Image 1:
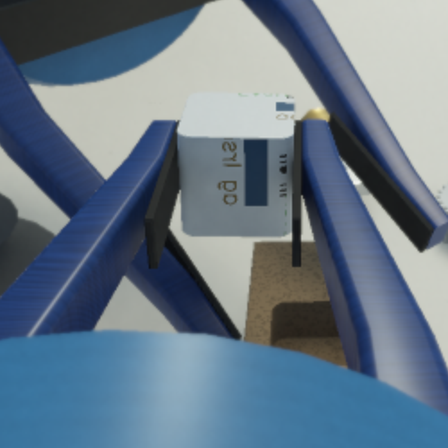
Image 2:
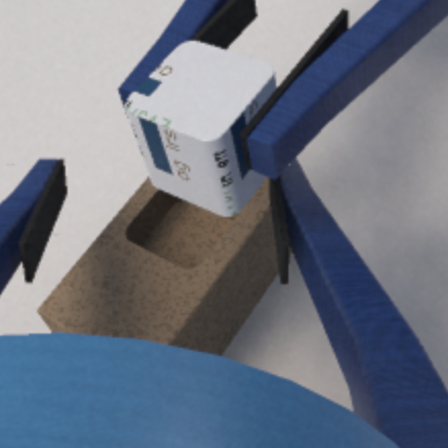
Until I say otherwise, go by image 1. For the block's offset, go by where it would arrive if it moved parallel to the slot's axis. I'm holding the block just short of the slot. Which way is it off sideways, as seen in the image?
Left.
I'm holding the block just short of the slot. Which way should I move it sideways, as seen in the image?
Right.
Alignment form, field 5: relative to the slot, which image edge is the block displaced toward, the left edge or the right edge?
Left edge
